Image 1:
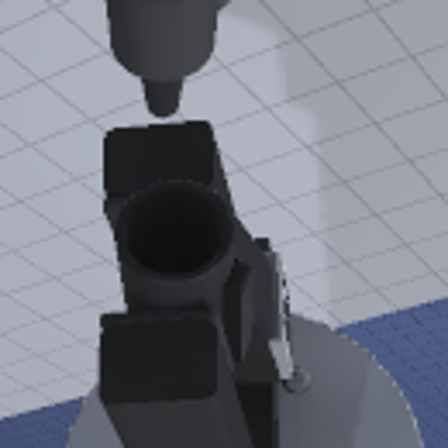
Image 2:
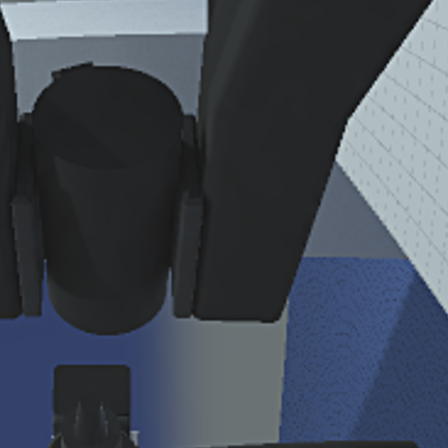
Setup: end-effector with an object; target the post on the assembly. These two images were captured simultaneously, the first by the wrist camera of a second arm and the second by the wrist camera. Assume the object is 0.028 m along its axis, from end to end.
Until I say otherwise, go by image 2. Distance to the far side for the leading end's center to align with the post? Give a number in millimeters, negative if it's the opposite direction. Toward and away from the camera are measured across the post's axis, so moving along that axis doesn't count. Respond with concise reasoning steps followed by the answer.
Image 2: leading end at (107, 286), post at (90, 401)
Image 1: leading end at (173, 230), post at (162, 104)
Let g be the gap along the axis, d the offset away from image 2's camera, and s the offset to the right in image 2
s ≈ 2.4 mm
In image 2 it looks 13.4 mm out along the axis: 0.42 g + 0.91 d - 0.02 s = 13.4
In image 1 it looks 14.4 mm out along the axis: 0.56 g + 0.02 d - 0.83 s = 14.4
Solving: g = 29.2 mm, d = 1.3 mm
Answer: -1.3
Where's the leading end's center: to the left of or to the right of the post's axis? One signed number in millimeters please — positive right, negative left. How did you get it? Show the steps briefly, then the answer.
Leading end at (107, 286), post at (90, 401)
Gap along the axis ≈ 29.2 mm
Pushed straight on, it lands at (106, 393)
Its miss has a component of 17.0 px right
Scale that way ≈ 6.96 px/mm
Offset = 17.0 / 6.96 = 2.4 mm
Answer: 2.4
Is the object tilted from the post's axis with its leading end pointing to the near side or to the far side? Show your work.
If it were straight, the object would be seen about 32° from end-on
It's seen about 35° from end-on
Its tail end leans 35 - 32 = 3° to the far side, so its leading end points to the near side
Answer: near side
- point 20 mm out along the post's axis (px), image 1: (162, 208)
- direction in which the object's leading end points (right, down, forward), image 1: [-0.05, -0.40, -0.91]
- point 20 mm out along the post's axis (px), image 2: (87, 334)
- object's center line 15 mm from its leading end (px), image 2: (107, 205)
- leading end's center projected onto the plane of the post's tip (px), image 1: (176, 83)
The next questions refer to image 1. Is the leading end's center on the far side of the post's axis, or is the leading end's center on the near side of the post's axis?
far side
